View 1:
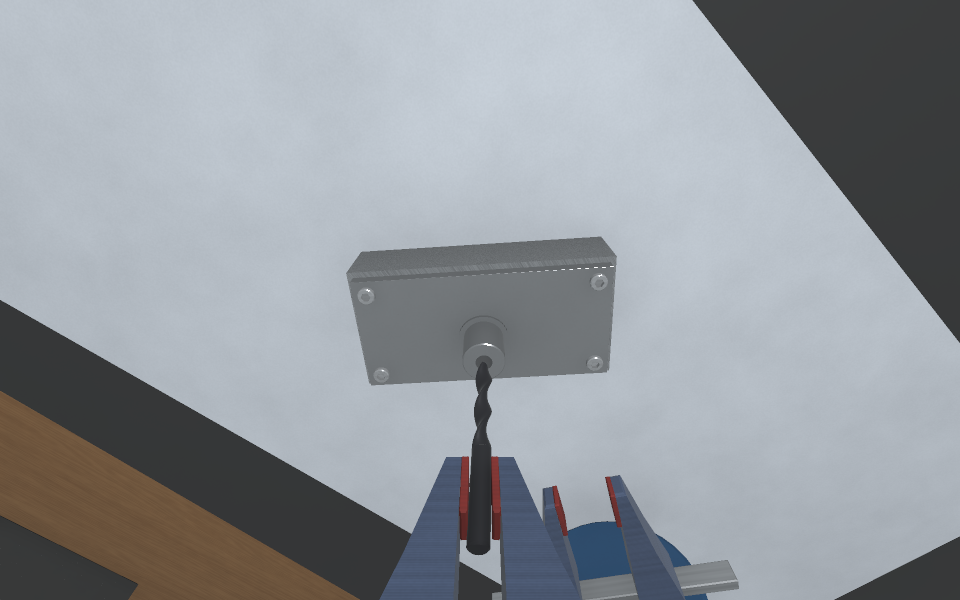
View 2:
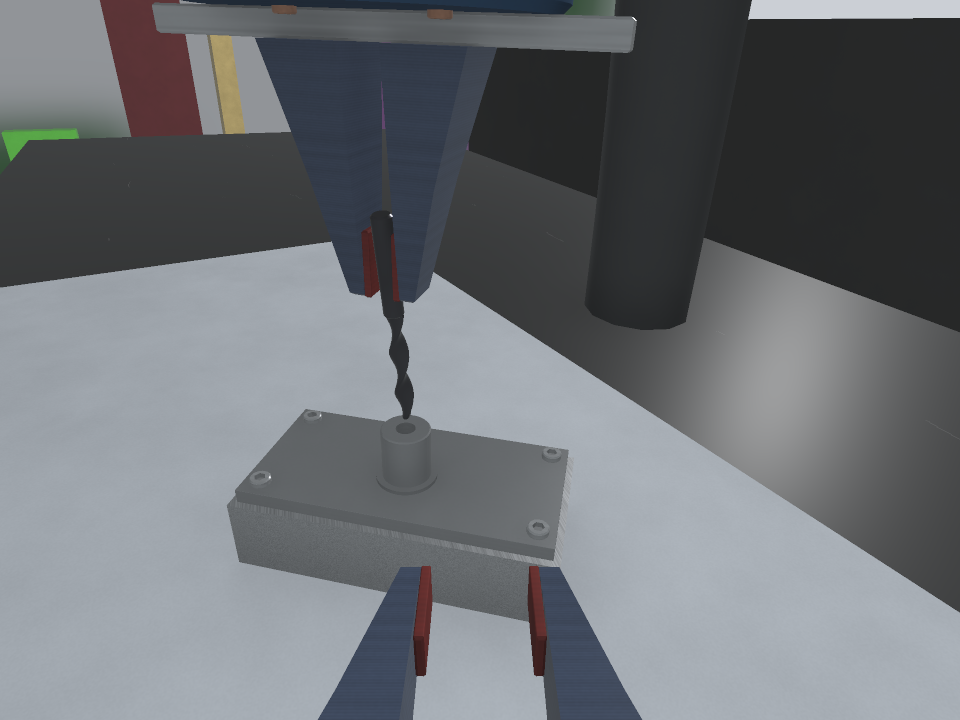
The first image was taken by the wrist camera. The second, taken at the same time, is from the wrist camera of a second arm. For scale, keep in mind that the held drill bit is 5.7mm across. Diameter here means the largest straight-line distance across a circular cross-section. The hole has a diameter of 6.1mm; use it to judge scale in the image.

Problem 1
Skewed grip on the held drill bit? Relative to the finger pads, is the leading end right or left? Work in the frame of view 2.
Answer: right
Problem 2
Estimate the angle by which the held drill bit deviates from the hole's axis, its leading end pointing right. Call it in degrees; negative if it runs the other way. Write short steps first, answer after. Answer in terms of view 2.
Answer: Leading end at (406, 413)
50 mm back along its center line: (387, 263)
If it were straight, that would be at (402, 255)
The difference has a component of 14.9 px left
At about 3.88 px/mm, that's 14.9 / 3.88 = 3.8 mm
Its back end leans asin(3.8 / 50) = 4° that way, so its leading end points right
So: 4
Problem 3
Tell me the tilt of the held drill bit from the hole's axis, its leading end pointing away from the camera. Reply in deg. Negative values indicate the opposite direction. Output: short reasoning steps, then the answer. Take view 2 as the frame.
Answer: If it were straight, the held drill bit would be seen about 56° from end-on
It's seen about 51° from end-on
Its back end leans 56 - 51 = 5° toward the camera, so its leading end points away from the camera
So: 5
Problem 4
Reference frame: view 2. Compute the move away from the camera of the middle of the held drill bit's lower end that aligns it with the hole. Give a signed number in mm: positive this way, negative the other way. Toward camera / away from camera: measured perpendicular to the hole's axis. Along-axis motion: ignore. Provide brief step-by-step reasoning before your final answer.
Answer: View 2: leading end at (406, 413), hole at (405, 428)
View 1: leading end at (484, 367), hole at (483, 362)
Let g be the gap along the axis, d the offset away from view 2's camera, and s the offset to the right in view 2
s ≈ 0.5 mm
In view 2 it looks 4.4 mm out along the axis: 0.82 g + 0.57 d = 4.4
In view 1 it looks 1.8 mm out along the axis: 0.55 g - 0.77 d - 0.32 s = 1.8
Solving: g = 4.8 mm, d = 0.9 mm
So: -0.9
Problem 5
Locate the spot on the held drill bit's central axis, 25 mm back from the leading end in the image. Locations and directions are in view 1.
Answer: (482, 422)
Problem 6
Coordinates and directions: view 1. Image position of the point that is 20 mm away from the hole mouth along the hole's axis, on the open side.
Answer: (484, 397)
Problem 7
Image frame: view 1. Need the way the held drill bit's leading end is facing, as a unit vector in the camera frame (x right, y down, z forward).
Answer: [0.03, -0.54, 0.84]
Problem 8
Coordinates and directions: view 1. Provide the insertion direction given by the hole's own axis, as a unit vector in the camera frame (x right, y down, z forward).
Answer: [0.00, -0.43, 0.90]
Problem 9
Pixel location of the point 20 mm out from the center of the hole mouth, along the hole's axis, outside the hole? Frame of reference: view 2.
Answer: (403, 371)
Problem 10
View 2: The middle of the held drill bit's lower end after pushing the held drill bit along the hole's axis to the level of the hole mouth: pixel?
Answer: (407, 426)
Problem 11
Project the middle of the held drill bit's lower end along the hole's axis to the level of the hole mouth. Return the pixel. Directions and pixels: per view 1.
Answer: (484, 360)
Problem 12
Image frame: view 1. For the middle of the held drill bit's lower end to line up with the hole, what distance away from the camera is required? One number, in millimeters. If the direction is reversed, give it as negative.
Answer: 1.0
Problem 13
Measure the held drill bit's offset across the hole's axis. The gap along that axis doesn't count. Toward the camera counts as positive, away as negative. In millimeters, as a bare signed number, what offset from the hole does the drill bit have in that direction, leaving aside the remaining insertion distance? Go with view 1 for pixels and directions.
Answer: 1.0
